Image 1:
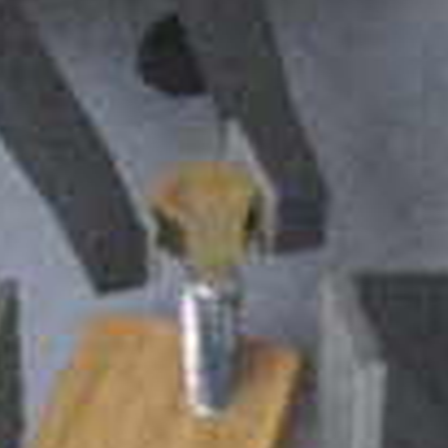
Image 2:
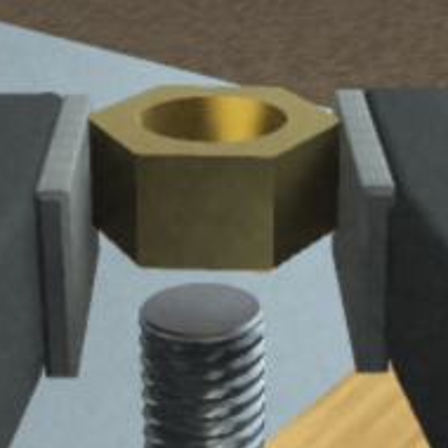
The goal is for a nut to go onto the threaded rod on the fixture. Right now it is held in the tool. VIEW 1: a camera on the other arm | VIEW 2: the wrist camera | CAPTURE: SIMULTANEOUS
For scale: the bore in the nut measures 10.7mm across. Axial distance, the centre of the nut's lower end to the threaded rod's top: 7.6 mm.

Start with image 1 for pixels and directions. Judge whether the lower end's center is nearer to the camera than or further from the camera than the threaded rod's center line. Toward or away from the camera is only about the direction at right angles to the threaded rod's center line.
Further
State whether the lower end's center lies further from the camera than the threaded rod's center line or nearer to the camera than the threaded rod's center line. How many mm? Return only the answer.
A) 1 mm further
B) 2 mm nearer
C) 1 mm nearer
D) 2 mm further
D
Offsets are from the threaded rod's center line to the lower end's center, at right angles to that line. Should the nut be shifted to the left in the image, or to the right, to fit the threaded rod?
It should be shifted to the right.
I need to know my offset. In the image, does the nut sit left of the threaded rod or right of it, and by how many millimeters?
Left of it, 2 mm
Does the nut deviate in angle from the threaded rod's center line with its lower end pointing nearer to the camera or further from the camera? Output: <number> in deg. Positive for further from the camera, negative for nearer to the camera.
0
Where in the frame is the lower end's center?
(202, 230)
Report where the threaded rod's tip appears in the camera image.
(212, 272)
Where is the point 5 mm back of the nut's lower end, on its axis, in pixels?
(202, 208)
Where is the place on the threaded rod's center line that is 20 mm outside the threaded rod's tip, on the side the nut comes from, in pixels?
(214, 181)
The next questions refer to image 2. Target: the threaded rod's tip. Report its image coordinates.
(201, 307)
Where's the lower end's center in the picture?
(213, 228)
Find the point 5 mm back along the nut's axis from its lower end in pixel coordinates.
(213, 164)
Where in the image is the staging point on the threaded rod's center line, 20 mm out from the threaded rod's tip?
(196, 56)
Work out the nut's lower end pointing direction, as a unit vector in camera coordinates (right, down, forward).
[0.00, 0.94, 0.35]
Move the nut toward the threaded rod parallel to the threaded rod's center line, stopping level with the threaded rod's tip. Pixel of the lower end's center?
(214, 320)
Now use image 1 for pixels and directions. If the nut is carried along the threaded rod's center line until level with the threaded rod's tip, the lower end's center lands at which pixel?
(202, 263)
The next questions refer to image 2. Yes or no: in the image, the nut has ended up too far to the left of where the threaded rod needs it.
No
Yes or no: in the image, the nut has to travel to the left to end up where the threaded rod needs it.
Yes
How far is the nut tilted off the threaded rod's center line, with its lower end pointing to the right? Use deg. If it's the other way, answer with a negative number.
-1
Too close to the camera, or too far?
Too close.
